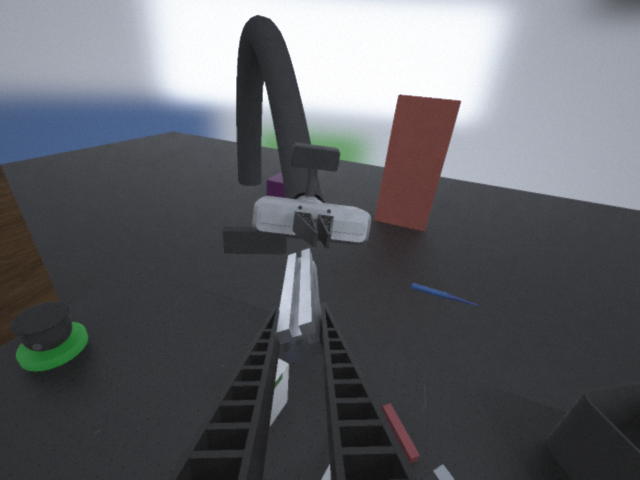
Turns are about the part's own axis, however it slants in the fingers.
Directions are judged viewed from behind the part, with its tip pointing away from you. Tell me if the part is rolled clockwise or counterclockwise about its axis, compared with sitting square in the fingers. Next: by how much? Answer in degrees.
Counterclockwise, 19 degrees
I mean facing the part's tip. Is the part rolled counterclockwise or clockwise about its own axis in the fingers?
Clockwise
